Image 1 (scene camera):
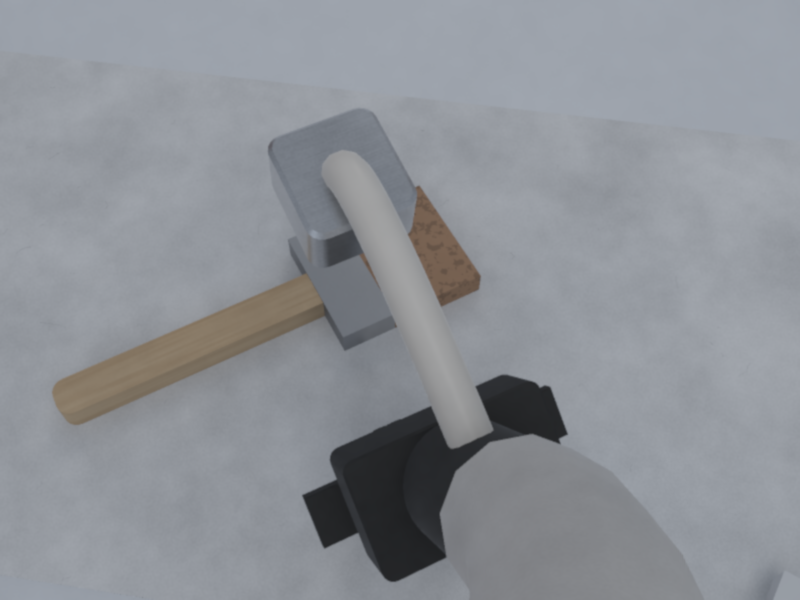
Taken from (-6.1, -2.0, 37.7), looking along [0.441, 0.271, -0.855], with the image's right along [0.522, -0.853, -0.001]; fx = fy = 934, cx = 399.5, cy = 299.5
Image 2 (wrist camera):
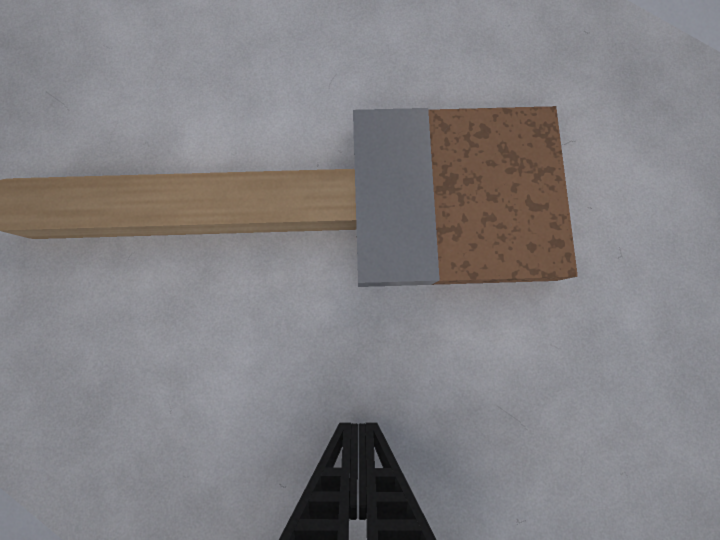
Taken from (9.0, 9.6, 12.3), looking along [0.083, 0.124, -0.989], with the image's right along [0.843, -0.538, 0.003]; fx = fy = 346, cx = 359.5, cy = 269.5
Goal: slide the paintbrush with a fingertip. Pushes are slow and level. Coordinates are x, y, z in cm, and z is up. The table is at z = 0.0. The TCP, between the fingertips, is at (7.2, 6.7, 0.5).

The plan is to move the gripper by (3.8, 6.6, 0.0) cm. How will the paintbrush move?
It slides along with almost no turn.

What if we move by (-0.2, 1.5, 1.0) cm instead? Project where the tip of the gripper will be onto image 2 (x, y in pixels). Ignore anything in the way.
(327, 398)
